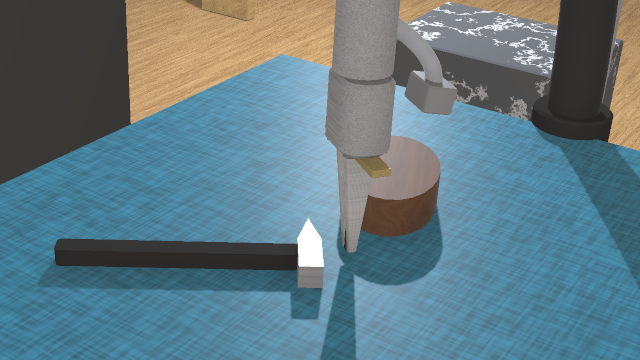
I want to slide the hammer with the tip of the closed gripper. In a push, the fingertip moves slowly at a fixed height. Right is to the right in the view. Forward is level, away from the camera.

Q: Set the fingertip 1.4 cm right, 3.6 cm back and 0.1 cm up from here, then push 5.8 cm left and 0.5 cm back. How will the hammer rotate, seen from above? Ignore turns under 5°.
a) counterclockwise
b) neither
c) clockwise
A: c
